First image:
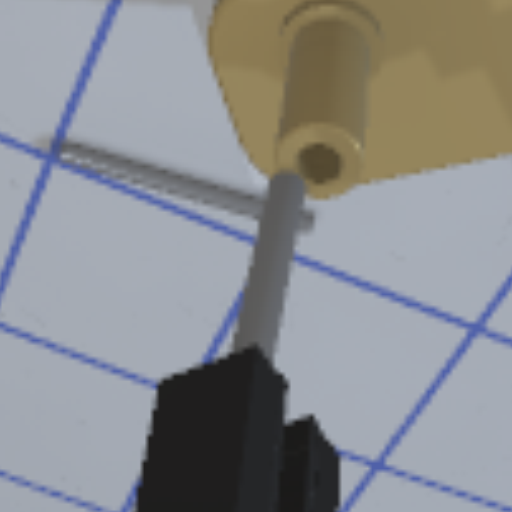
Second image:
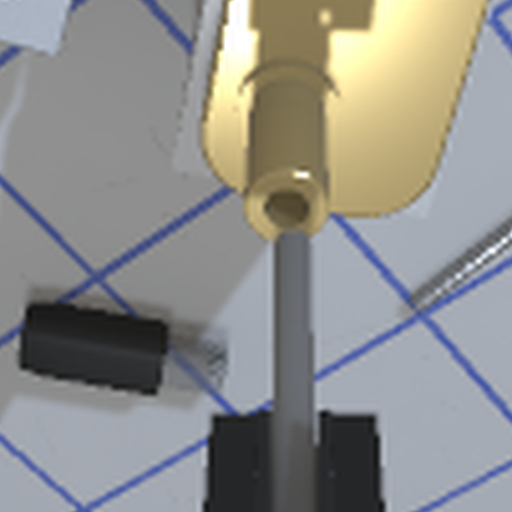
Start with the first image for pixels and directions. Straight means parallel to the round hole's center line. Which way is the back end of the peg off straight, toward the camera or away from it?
Away from the camera, by 2°.
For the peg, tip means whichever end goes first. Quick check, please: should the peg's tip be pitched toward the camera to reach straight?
No
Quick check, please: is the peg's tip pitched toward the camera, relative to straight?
Yes
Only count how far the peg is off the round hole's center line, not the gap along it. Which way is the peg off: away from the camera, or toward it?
away
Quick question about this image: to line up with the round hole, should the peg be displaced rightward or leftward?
It should be displaced rightward.
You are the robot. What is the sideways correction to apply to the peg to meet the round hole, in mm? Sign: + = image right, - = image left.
+4 mm
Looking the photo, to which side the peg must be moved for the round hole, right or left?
Right
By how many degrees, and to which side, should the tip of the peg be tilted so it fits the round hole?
3° to the left
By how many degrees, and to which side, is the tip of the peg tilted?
3° to the right
